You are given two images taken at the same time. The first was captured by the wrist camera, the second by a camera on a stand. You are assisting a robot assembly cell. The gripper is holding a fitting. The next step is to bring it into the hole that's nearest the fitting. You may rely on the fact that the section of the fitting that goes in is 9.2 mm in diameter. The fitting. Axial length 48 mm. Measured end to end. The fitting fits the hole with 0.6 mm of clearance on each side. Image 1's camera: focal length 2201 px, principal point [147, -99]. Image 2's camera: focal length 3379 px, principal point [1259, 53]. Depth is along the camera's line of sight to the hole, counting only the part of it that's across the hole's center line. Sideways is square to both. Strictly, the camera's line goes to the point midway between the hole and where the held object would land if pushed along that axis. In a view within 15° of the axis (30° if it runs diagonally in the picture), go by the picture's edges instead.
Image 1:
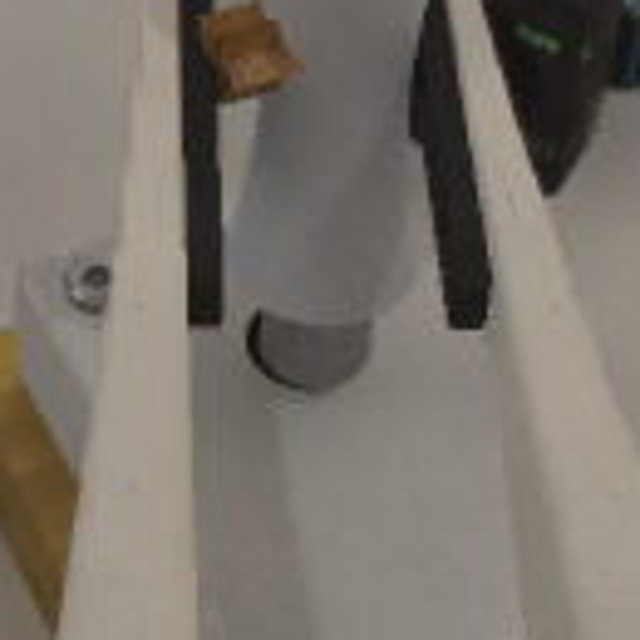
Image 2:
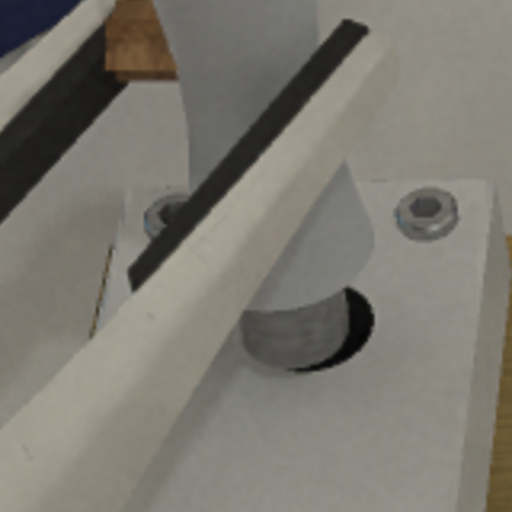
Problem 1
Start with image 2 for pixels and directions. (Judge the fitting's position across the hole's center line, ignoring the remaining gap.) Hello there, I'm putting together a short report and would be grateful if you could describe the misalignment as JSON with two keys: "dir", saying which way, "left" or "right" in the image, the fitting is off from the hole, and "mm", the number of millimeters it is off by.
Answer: {"dir": "left", "mm": 2}
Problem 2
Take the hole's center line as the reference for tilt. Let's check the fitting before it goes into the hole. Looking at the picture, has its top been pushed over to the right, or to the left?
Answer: Right
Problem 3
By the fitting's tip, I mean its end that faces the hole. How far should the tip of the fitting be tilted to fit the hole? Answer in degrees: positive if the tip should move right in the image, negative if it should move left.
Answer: +3°
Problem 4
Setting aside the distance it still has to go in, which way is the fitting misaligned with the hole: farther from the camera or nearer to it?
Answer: Nearer
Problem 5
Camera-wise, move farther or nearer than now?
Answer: Farther
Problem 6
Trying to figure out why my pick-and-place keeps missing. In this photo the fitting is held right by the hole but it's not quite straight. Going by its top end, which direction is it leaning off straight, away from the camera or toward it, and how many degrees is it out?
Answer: Away from the camera, 3°
